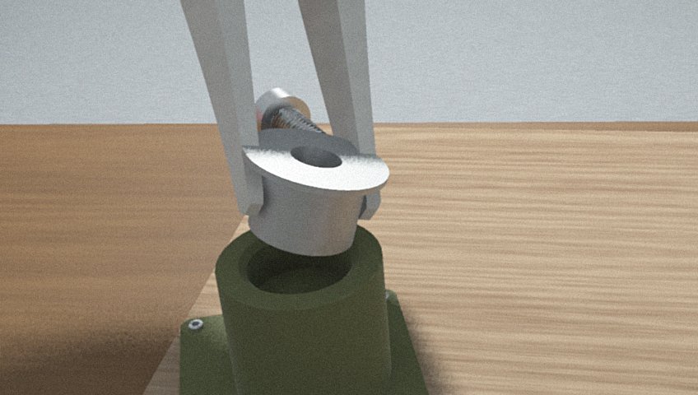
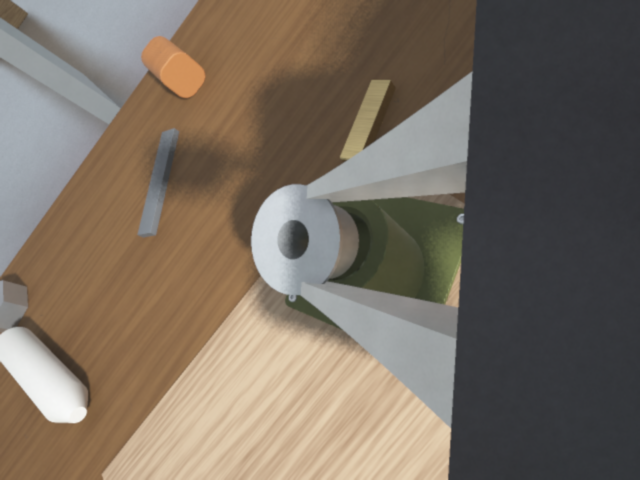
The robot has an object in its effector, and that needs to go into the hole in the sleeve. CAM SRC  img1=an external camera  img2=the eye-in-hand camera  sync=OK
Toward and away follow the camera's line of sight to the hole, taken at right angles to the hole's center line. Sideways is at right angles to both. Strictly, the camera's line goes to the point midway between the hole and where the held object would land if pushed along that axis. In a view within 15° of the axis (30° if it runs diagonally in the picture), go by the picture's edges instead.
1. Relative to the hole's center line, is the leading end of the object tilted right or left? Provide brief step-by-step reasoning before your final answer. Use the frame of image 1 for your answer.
Leading end at x=300, y=229
20 mm back along its center line: x=314, y=166
If it were straight, that would be at x=292, y=168
The difference has a component of 21.8 px right
At about 3.61 px/mm, that's 21.8 / 3.61 = 6.0 mm
Its back end leans asin(6.0 / 20) = 17° that way, so its leading end points left
Answer: Left
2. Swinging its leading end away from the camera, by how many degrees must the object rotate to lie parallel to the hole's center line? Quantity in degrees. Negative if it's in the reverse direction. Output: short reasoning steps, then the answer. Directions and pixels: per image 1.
If it were straight, the object would be seen about 59° from end-on
It's seen about 64° from end-on
Its back end leans 64 - 59 = 5° away from the camera, so its leading end points toward the camera
Answer: 5
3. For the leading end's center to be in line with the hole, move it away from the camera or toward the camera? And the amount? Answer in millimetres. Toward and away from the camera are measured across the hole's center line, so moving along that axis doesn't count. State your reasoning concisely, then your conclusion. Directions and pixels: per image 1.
Image 1: leading end at x=300, y=229, hole at x=298, y=258
Image 2: leading end at x=326, y=241, hole at x=335, y=244
Let g be the gap along the axis, d the offset away from image 1's camera, and s the offset to the right in image 1
s ≈ 1.7 mm
In image 1 it looks 8.1 mm out along the axis: 0.84 g + 0.55 d = 8.1
In image 2 it looks 3.6 mm out along the axis: 0.6 g - 0.78 d - 0.18 s = 3.6
Solving: g = 8.6 mm, d = 1.6 mm
Answer: Toward, 1.6 mm
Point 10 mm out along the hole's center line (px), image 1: x=294, y=229
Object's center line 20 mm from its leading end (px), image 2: x=297, y=239
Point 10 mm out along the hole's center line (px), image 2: x=323, y=235
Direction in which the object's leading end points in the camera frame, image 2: [0.56, 0.04, 0.83]
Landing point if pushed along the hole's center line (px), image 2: x=336, y=248
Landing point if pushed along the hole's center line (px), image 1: x=303, y=254
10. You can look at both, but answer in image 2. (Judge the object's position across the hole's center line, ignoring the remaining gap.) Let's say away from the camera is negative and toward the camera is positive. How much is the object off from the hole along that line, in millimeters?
+1.9 mm
